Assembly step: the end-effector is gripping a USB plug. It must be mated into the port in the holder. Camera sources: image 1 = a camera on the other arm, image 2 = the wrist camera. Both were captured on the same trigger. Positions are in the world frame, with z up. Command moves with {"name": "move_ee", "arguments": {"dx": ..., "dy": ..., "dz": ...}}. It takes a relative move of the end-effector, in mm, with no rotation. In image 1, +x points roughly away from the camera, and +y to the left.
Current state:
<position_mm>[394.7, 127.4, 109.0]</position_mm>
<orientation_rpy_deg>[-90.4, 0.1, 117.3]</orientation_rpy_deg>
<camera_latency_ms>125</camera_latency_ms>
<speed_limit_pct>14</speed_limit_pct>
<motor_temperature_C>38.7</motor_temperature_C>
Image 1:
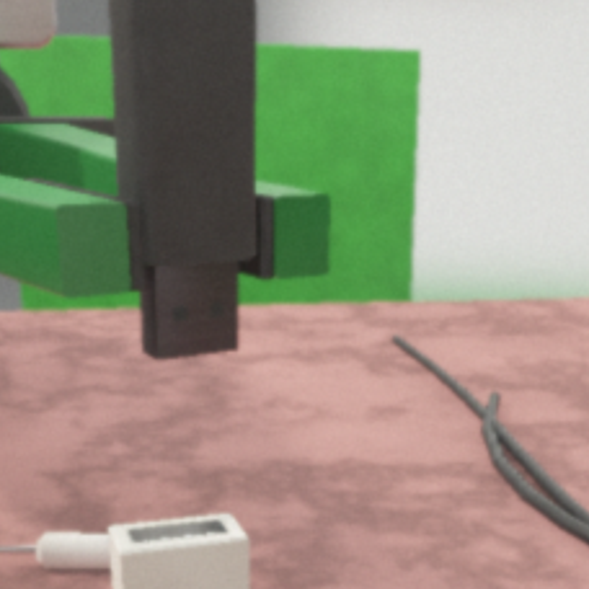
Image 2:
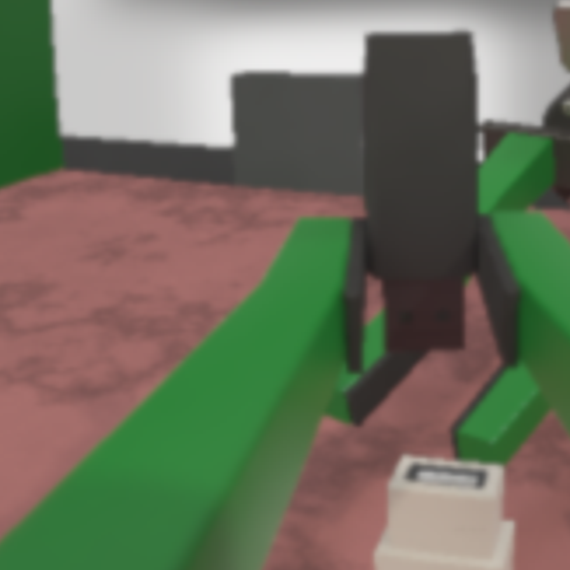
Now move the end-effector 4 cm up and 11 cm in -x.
{"name": "move_ee", "arguments": {"dx": -110.0, "dy": 0.0, "dz": 40.0}}
